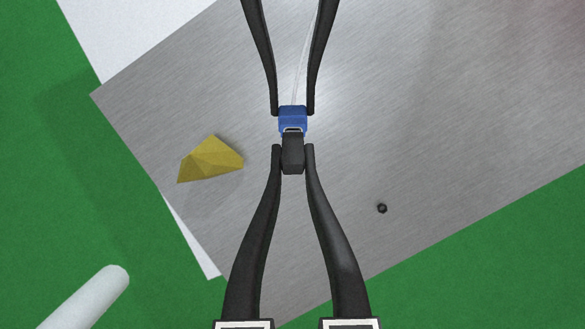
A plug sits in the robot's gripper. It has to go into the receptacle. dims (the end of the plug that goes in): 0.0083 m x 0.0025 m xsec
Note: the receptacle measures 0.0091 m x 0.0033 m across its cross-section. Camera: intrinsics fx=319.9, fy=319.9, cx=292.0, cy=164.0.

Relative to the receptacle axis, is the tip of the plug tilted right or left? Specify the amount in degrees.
1° right
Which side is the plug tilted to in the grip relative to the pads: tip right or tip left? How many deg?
1° right
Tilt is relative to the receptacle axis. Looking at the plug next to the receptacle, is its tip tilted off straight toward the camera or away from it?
Its tip is tilted off away from the camera.
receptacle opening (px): (292, 130)
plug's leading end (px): (293, 132)
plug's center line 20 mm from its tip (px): (292, 147)
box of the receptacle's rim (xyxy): [284, 128, 301, 133]
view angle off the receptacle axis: 27°
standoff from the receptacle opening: 1.7 mm
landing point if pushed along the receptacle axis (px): (292, 131)
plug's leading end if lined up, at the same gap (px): (293, 132)
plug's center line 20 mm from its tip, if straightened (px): (293, 150)
